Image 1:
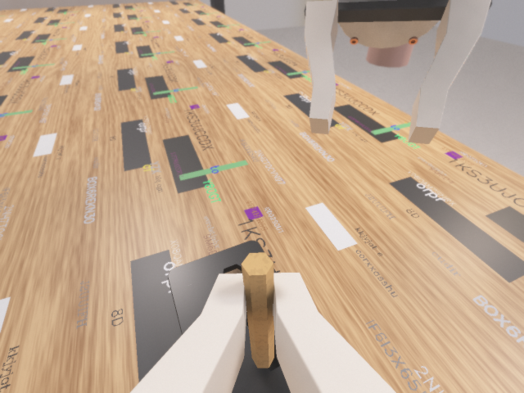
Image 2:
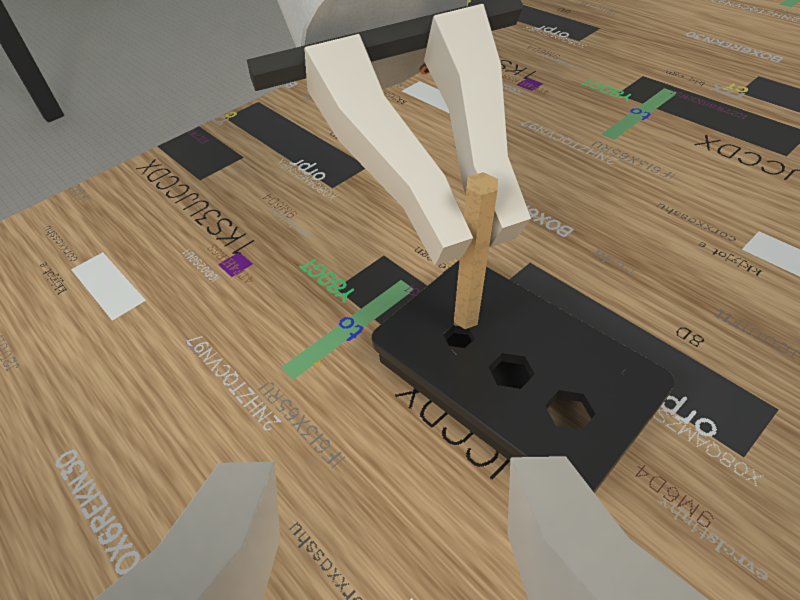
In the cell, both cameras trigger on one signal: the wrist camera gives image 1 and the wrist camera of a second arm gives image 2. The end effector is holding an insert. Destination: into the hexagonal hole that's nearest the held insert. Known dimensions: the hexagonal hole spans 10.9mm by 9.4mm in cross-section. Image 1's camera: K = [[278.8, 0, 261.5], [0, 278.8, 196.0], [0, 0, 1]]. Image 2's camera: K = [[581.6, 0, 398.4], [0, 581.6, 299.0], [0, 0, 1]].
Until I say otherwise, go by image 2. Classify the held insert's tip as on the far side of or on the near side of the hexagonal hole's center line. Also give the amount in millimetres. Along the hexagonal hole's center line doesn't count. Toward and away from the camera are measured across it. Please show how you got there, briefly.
Image 2: bottom at (466, 318), hexagonal hole at (459, 335)
Image 1: bottom at (263, 357), hexagonal hole at (271, 356)
Let g be the gap along the axis, d the offset away from image 2's camera, and s the offset to the right in image 2
s ≈ 2.3 mm
In image 2 it looks 6.1 mm out along the axis: 0.62 g + 0.78 d - 0.01 s = 6.1
In image 1 it looks -0.6 mm out along the axis: 0.32 g - 0.88 d + 0.33 s = -0.6
Solving: g = 5.4 mm, d = 3.5 mm
So: 3.5 mm to the far side
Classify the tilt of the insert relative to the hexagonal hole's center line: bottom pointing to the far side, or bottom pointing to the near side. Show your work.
If it were straight, the insert would be seen about 40° from end-on
It's seen about 37° from end-on
Its tail end leans 40 - 37 = 3° to the near side, so its bottom points to the far side
So: Far side
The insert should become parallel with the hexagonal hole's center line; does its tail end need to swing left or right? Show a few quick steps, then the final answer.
Bottom at (466, 318)
50 mm back along its center line: (479, 210)
If it were straight, that would be at (468, 203)
The difference has a component of 10.7 px right
At about 3.6 px/mm, that's 10.7 / 3.6 = 3.0 mm
Its tail end leans asin(3.0 / 50) = 3° that way, so its bottom points left
So: Left
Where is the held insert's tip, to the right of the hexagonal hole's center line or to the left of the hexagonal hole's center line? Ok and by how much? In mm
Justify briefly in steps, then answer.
Bottom at (466, 318), hexagonal hole at (459, 335)
Gap along the axis ≈ 5.4 mm
Pushed straight in, it lands at (465, 328)
Its miss has a component of 6.5 px right
Scale that way ≈ 2.87 px/mm
Offset = 6.5 / 2.87 = 2.3 mm
So: 2.3 mm right
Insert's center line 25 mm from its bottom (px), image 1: (261, 326)
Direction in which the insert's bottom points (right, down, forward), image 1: [0.03, 0.80, 0.60]
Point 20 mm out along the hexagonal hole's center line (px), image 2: (459, 297)
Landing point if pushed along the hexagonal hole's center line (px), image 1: (263, 362)
